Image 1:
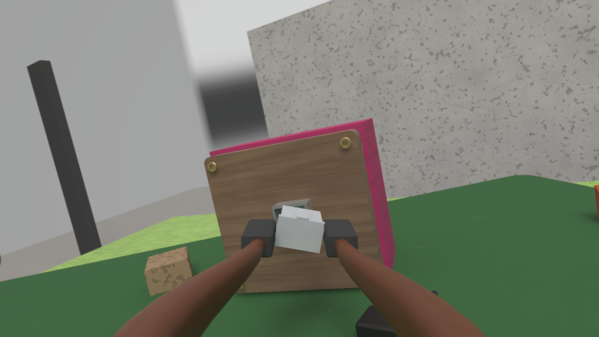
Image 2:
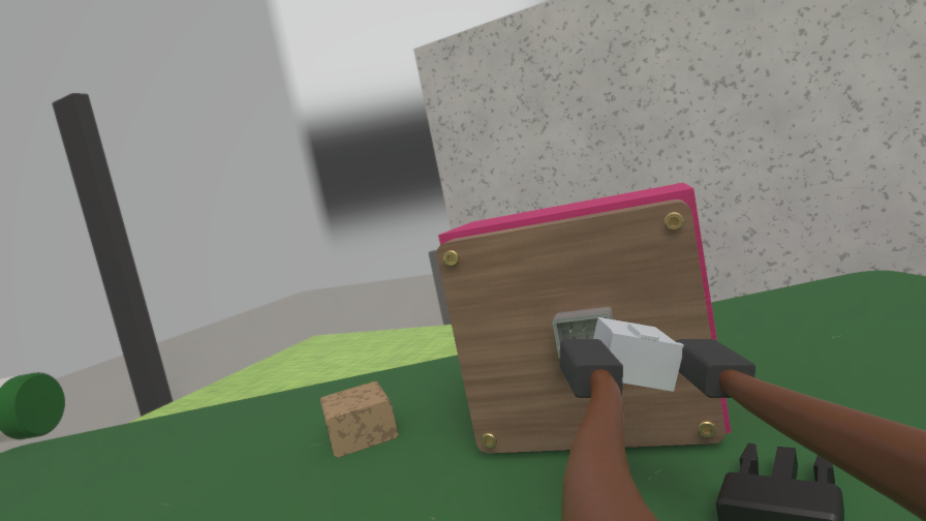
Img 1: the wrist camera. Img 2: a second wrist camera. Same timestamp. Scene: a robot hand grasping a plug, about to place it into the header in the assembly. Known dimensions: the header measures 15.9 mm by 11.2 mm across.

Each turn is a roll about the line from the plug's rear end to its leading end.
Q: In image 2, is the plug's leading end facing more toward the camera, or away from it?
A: Away

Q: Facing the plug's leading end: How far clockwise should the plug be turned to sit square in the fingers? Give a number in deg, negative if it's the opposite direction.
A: +10

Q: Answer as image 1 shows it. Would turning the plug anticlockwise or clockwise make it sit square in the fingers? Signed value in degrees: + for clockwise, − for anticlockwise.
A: -10
